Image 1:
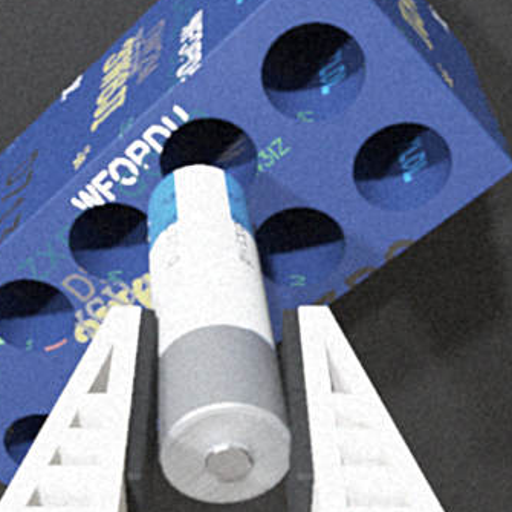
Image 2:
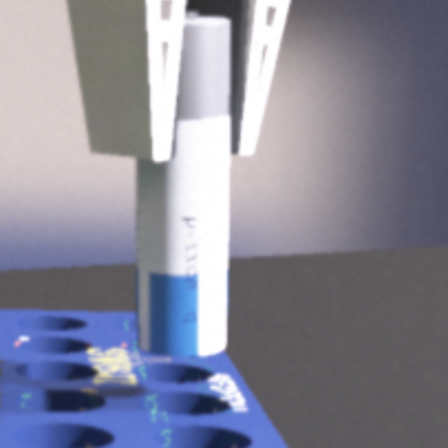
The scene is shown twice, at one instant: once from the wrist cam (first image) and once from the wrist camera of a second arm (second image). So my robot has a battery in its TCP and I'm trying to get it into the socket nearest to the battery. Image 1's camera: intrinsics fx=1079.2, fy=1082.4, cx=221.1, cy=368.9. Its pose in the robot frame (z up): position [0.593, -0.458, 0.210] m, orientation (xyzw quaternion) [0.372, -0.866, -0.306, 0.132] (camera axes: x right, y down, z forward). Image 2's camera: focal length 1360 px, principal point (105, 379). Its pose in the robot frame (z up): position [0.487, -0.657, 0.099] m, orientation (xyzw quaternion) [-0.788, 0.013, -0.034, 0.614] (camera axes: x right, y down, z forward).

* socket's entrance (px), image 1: (208, 163)
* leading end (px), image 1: (198, 210)
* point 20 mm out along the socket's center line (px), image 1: (207, 218)
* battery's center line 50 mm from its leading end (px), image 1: (219, 386)
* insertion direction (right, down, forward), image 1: [0.00, -0.63, 0.78]
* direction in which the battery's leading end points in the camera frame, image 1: [-0.08, -0.63, 0.78]
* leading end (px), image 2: (180, 345)
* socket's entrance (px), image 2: (186, 403)
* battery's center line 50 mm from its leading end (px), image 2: (181, 98)
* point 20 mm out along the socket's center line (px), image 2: (191, 307)
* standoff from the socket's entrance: 11.3 mm
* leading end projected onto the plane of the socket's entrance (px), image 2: (177, 398)
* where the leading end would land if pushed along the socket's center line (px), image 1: (199, 179)
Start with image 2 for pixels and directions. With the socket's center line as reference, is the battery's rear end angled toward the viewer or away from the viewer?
toward
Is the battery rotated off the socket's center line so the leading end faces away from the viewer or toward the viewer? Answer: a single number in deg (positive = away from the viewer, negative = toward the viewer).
4
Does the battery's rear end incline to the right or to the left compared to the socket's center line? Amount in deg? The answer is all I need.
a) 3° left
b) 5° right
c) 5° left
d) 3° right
a
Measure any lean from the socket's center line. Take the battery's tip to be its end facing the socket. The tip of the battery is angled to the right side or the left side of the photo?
It is angled to the right side.
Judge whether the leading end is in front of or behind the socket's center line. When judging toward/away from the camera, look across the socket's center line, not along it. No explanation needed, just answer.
behind
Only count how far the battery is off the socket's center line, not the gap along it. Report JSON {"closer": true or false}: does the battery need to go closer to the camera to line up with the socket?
{"closer": true}
